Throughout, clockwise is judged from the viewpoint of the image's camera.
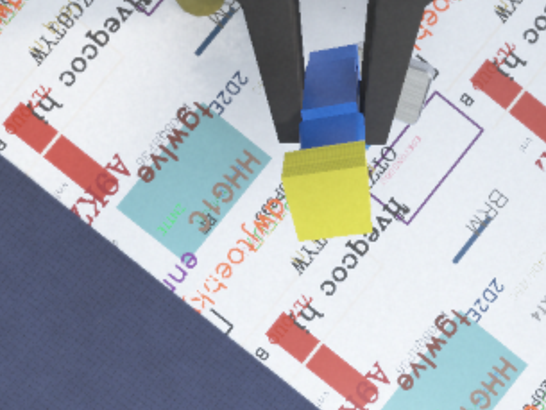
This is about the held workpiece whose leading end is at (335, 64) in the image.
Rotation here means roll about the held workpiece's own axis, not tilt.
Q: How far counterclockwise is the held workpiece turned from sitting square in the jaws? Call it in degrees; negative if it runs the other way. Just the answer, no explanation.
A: 10

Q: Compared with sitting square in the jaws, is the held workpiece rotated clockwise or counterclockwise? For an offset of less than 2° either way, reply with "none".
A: counterclockwise
